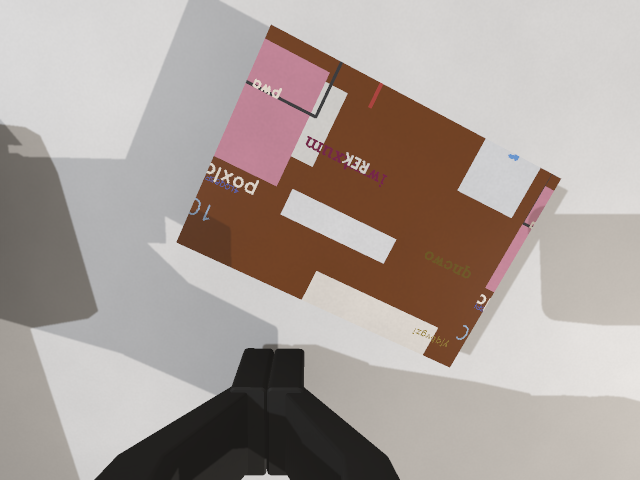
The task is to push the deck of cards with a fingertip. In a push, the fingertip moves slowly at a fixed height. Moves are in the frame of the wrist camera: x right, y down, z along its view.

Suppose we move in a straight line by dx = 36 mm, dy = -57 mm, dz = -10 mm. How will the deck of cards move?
It slides, and turns counterclockwise by about 25° (seen from above).

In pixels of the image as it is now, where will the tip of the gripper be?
(392, 203)
